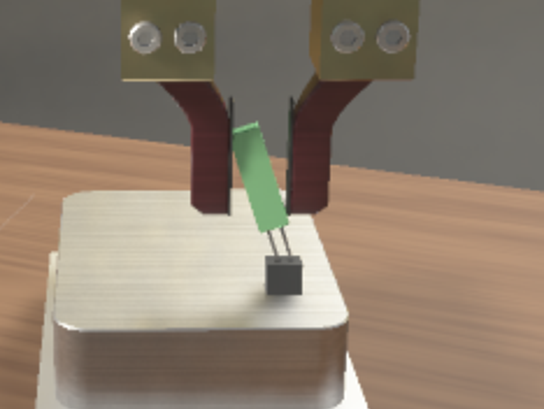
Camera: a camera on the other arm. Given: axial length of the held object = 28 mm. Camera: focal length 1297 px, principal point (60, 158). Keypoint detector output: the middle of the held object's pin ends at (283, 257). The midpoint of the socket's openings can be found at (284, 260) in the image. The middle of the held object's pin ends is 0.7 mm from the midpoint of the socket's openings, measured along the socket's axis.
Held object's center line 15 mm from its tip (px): (261, 187)
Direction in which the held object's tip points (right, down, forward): [0.33, 0.92, 0.23]
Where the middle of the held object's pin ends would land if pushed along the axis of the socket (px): (283, 260)

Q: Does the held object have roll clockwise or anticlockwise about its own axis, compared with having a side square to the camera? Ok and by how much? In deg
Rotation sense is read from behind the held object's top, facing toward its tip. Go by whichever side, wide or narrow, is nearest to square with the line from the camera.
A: Hard to tell from this view: somewhere between 48.0 degrees clockwise and 15.0 degrees anticlockwise. I'd look again from closer, or from another side.

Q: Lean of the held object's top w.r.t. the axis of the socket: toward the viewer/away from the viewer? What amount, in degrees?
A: 2.2 degrees away

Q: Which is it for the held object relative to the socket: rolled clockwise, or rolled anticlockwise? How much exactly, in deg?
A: Unclear from this view: probably between 34.0 degrees clockwise and 29.0 degrees anticlockwise. I'd look again from closer, or from another side.

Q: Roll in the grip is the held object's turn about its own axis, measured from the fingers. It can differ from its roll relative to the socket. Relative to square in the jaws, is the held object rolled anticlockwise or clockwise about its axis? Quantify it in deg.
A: Unclear from this view: probably between 46.0 degrees clockwise and 18.0 degrees anticlockwise. I'd look again from closer, or from another side.

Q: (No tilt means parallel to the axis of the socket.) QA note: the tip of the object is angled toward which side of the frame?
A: Right

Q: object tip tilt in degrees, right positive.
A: 18.5
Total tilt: 18.6 degrees
